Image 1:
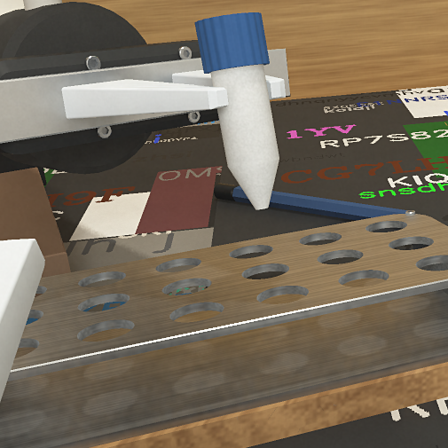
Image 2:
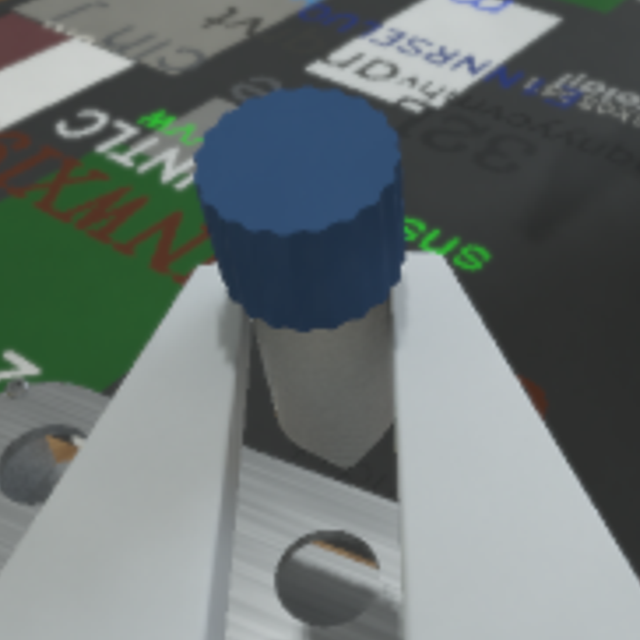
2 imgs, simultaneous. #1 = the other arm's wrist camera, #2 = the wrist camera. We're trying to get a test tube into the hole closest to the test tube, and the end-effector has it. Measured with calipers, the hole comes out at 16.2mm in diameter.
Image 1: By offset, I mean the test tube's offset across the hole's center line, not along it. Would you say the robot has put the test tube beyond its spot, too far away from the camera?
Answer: No

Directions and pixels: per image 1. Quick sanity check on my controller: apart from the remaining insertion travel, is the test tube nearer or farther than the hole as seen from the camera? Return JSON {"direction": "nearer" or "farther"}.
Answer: {"direction": "nearer"}

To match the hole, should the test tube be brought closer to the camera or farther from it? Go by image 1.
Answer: Farther

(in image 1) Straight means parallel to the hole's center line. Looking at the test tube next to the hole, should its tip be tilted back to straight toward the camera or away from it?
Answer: Its tip should be tilted back away from the camera.

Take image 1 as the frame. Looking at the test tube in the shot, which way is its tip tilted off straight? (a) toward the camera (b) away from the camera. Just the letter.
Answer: a

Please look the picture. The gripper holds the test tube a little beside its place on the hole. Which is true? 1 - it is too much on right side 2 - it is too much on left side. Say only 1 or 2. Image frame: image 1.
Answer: 2

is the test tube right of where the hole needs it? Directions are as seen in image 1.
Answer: no

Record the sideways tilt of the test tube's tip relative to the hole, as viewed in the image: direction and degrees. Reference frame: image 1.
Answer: Right, 2.3°

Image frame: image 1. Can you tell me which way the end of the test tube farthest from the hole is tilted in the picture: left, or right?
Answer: Left

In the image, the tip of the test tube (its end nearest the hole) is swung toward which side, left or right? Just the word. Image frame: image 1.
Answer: right
